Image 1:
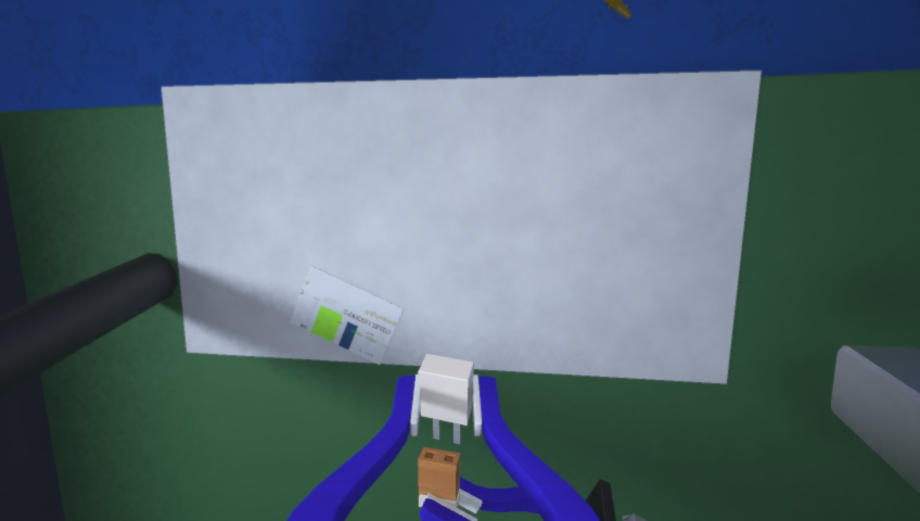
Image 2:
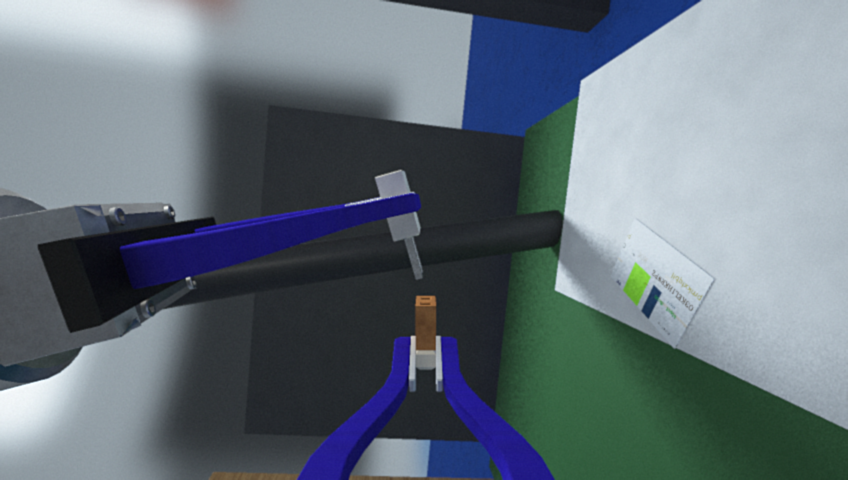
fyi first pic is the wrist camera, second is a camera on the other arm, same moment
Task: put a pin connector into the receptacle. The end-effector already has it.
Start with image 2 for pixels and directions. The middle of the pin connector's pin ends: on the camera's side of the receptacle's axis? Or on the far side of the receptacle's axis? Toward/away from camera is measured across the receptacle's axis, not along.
camera's side

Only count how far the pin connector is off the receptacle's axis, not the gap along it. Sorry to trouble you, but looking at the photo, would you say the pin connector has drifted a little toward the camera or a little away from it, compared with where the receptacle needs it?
toward

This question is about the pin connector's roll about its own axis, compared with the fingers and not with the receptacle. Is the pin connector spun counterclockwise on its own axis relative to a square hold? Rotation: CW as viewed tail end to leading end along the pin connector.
no

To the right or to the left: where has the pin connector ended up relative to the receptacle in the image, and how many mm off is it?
To the left, 2.3 mm

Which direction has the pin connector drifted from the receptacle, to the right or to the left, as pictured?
It has drifted to the left.

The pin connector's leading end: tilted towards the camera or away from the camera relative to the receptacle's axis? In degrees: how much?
3.5° away

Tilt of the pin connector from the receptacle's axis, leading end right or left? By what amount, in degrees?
15.5° right

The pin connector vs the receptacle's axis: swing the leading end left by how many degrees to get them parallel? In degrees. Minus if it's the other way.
+15.5
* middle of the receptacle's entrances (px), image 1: (439, 456)
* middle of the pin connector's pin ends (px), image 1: (447, 438)
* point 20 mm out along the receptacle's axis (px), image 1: (439, 411)
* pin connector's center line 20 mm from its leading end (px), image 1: (446, 402)
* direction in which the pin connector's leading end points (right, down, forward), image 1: [-0.01, 0.86, 0.51]
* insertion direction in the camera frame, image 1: [-0.01, 0.97, 0.25]
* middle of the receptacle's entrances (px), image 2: (425, 300)
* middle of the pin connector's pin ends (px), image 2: (419, 275)
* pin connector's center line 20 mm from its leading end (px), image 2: (404, 222)
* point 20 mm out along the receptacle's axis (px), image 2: (425, 247)
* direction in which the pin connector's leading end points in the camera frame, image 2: [0.27, 0.95, 0.15]
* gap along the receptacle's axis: 10.4 mm
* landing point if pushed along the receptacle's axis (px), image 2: (419, 303)
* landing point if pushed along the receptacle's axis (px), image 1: (447, 461)

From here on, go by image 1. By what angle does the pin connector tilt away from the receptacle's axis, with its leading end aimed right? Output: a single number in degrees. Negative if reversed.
+0.7
